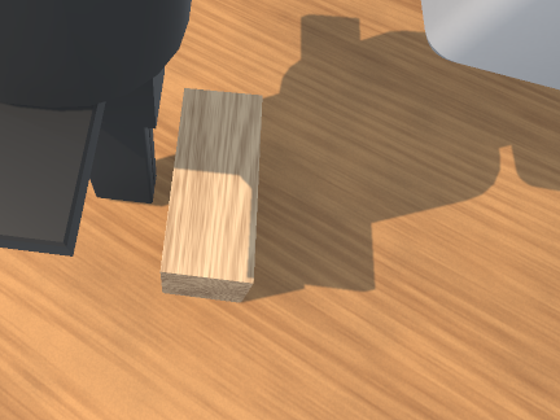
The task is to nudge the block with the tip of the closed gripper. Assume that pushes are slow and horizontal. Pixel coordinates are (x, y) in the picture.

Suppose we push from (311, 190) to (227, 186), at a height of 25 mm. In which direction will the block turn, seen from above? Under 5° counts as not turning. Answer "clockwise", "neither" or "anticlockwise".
neither
